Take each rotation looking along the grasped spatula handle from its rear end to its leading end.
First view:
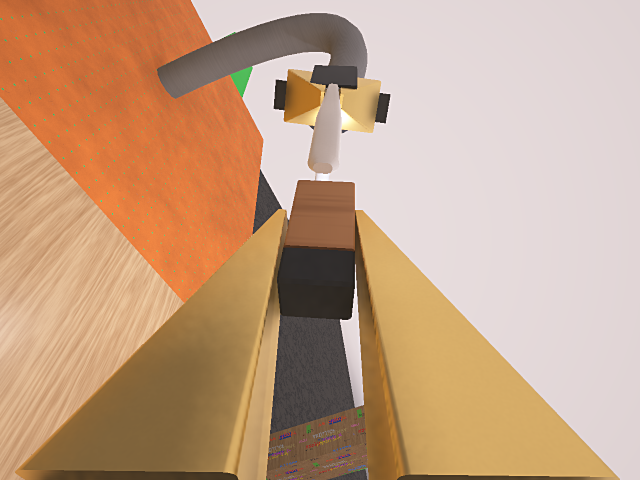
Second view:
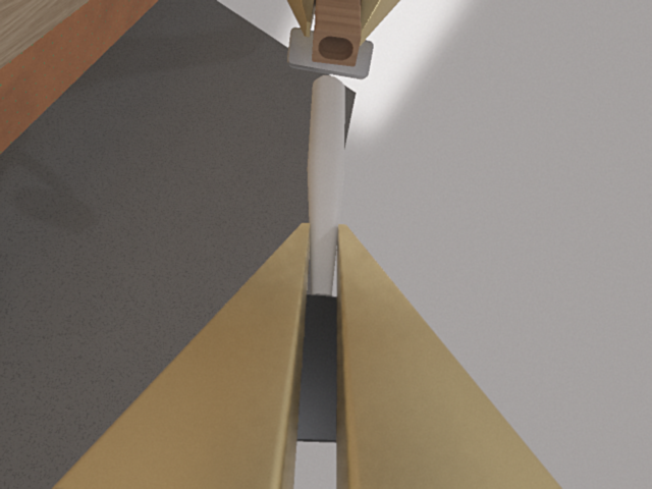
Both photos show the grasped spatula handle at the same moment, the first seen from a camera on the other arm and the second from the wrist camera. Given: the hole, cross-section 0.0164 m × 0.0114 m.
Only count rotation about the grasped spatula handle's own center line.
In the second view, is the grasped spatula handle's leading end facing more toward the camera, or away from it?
Away
